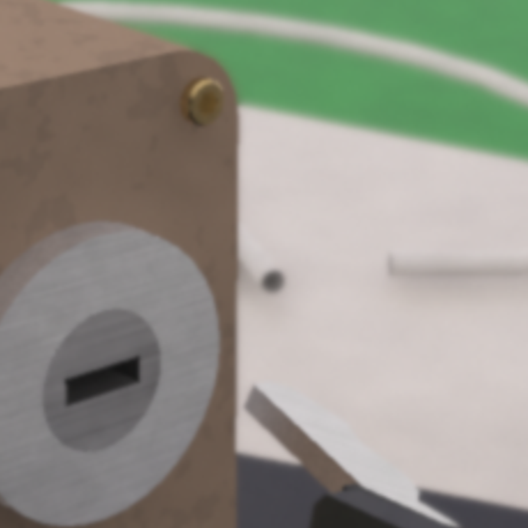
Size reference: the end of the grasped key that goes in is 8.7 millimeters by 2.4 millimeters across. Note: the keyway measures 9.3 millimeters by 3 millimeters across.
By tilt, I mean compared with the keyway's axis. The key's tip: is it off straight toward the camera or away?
Away, by 17.6°.
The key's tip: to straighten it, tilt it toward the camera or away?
Toward, by 17.6°.
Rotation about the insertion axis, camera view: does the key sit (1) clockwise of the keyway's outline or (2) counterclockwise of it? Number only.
1
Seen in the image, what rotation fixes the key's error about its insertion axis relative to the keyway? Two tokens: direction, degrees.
anticlockwise 25.4
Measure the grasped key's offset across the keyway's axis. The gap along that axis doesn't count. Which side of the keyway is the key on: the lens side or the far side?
the lens side
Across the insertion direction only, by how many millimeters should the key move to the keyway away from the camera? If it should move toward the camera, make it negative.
+5.1 mm
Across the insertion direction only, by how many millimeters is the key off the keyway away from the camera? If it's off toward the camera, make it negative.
-5.1 mm
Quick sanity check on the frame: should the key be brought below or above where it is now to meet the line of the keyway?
Below
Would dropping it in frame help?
Yes
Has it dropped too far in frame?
No
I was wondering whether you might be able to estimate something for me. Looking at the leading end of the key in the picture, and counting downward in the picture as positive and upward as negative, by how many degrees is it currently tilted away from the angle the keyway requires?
-10.3°
